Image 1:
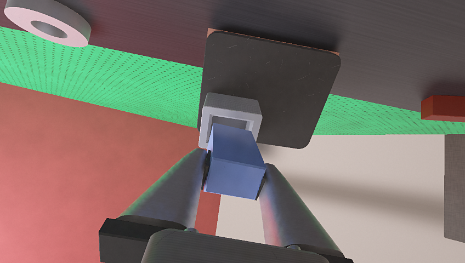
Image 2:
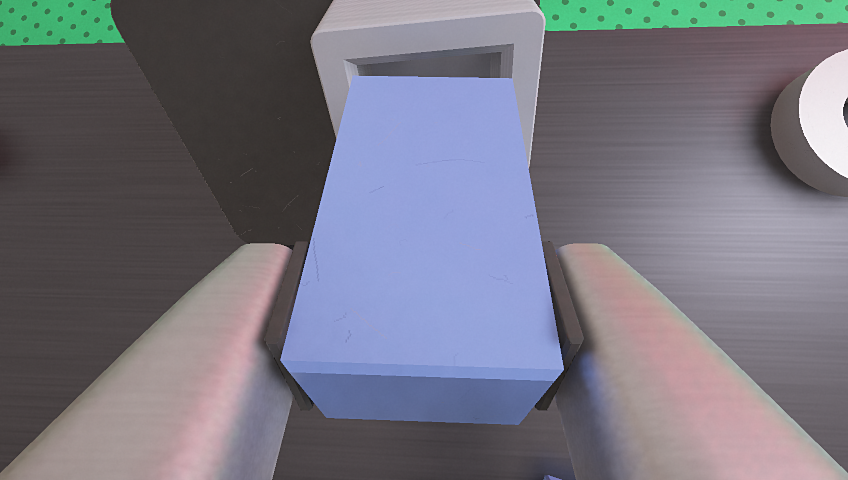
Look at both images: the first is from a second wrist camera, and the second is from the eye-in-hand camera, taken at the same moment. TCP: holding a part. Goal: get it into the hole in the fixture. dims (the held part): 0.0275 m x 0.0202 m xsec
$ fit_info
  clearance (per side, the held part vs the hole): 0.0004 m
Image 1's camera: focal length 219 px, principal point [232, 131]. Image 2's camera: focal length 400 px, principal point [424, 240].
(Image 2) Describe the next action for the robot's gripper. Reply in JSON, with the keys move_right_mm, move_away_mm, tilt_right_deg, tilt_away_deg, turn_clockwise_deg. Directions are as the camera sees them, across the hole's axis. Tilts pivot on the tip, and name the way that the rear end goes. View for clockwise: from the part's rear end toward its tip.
{"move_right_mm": 0.2, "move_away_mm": 1.8, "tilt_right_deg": 2, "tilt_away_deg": -9, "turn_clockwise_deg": -5}
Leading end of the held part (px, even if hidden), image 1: [228, 139]
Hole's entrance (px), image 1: [229, 132]
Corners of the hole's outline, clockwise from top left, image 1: [212, 116], [250, 122], [245, 146], [208, 141]
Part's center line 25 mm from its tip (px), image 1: [231, 155]
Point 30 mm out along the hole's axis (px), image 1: [228, 155]
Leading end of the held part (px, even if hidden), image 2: [431, 122]
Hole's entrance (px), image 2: [432, 113]
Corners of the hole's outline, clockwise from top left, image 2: [355, 69], [502, 55], [498, 151], [374, 161]
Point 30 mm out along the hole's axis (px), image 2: [435, 204]
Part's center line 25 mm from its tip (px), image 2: [428, 222]
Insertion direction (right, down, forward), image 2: [0.00, -0.70, 0.71]
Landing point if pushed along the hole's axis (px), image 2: [431, 105]
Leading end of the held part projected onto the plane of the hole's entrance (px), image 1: [229, 134]
